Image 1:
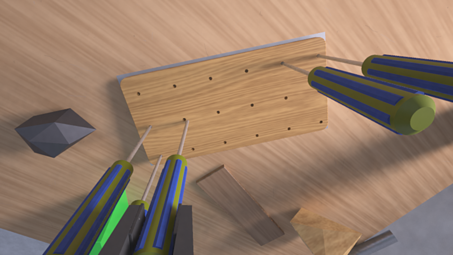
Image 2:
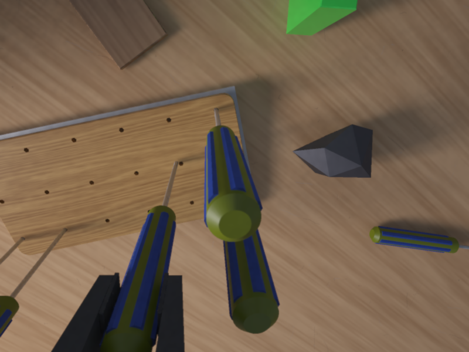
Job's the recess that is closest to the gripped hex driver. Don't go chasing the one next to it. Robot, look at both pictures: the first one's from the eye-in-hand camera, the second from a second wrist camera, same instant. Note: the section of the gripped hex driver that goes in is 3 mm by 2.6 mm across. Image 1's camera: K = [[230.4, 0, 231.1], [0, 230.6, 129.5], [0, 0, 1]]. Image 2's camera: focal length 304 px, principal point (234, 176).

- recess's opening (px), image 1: (184, 119)
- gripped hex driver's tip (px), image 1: (187, 121)
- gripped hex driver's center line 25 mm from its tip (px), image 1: (185, 130)
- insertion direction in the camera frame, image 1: [-0.09, -0.38, 0.92]
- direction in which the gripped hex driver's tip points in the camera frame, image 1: [-0.09, -0.38, 0.92]
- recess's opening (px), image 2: (181, 163)
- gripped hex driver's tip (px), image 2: (176, 162)
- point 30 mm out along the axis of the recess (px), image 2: (177, 179)
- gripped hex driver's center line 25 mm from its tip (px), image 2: (173, 175)
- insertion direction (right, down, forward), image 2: [-0.09, -0.38, 0.92]
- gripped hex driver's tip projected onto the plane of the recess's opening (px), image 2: (176, 162)
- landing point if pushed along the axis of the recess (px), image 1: (187, 120)
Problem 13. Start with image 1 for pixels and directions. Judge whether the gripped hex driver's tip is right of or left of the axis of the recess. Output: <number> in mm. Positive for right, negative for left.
3.6
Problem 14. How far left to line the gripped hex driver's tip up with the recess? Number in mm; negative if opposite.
3.6
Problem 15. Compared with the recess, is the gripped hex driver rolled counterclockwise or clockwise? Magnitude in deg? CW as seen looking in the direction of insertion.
Can't tell exactly from this view: somewhere between 32.0 degrees clockwise and 30.0 degrees counterclockwise. I'd look again from closer, or from another side.
